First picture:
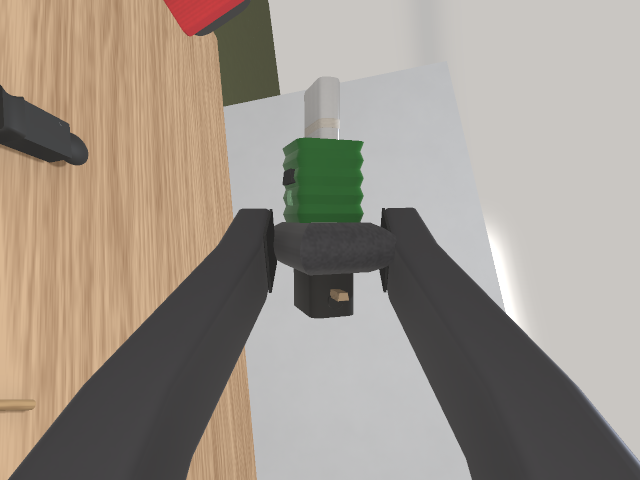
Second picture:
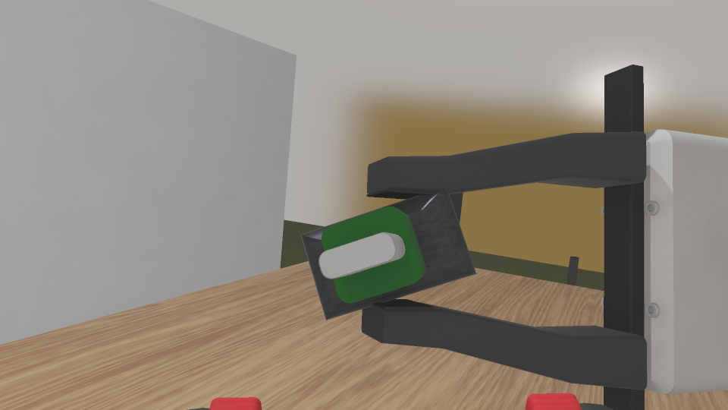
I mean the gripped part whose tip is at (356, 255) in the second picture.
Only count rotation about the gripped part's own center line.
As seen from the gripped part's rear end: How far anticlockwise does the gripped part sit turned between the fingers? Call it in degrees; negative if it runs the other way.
-20
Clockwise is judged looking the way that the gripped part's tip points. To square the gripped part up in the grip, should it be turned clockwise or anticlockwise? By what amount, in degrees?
20° anticlockwise
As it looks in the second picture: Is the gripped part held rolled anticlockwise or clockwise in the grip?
anticlockwise
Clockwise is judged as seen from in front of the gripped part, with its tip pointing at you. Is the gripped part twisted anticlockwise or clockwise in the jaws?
anticlockwise
